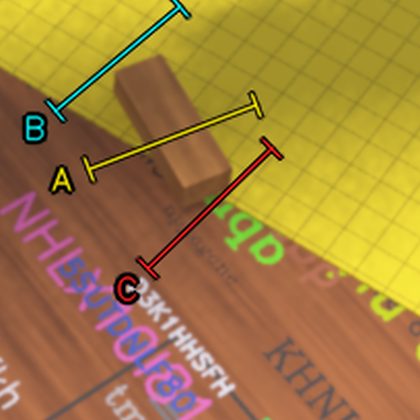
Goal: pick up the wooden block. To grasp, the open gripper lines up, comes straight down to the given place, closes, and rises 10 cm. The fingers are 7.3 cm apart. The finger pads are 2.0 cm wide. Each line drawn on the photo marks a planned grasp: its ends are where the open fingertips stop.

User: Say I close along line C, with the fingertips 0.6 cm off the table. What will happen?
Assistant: It slips out as the fingers close.
